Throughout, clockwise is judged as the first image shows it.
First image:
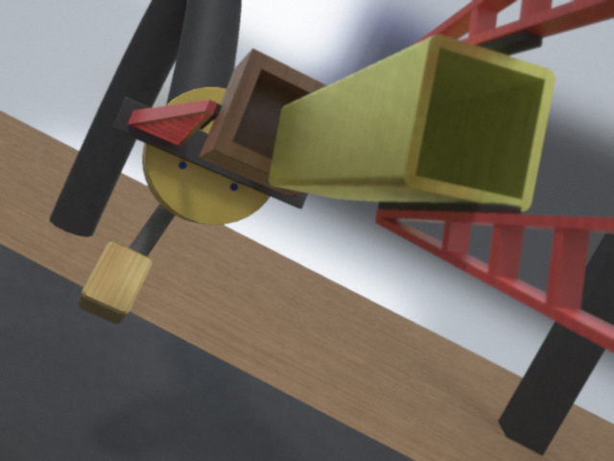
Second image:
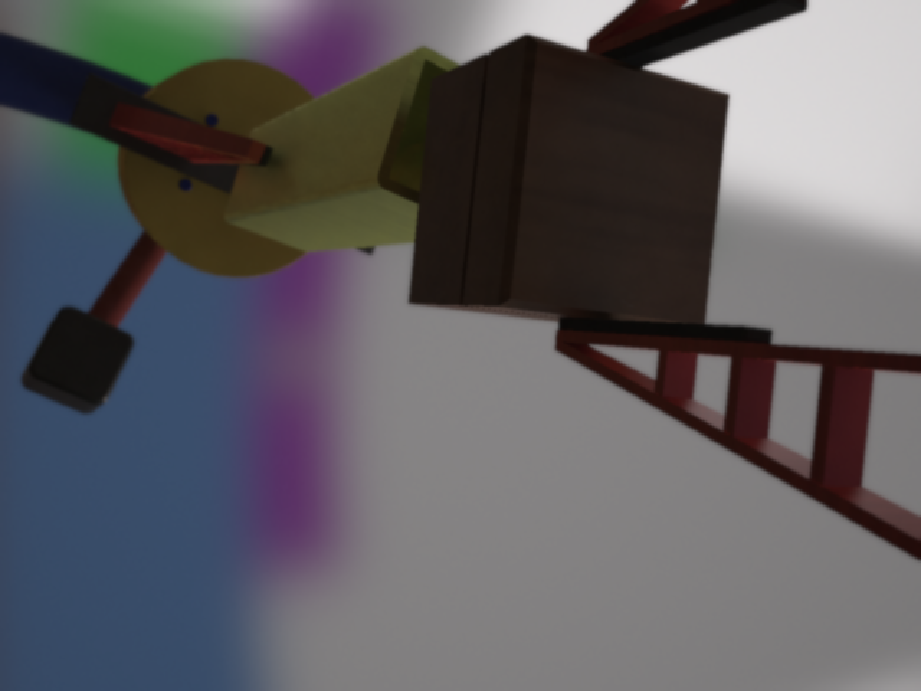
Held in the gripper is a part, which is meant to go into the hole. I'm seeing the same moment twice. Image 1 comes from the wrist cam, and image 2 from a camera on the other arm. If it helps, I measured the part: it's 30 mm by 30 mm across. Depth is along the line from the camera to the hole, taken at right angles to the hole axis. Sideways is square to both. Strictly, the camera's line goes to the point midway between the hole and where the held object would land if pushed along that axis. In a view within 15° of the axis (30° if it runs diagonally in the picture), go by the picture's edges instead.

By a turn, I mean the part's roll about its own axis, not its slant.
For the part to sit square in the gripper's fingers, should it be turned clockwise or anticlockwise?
Anticlockwise

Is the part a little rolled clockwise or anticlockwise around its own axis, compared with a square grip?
Clockwise
